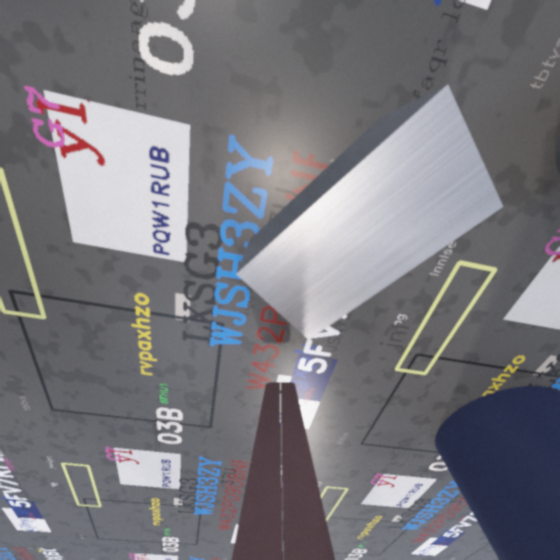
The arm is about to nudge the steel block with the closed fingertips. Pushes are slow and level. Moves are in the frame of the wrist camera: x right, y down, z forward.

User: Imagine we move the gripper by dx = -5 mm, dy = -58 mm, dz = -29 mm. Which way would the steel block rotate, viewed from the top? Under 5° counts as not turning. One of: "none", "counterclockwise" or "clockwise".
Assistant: clockwise

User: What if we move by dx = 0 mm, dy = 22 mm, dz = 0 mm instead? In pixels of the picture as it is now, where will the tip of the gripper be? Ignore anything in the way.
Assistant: [280, 434]
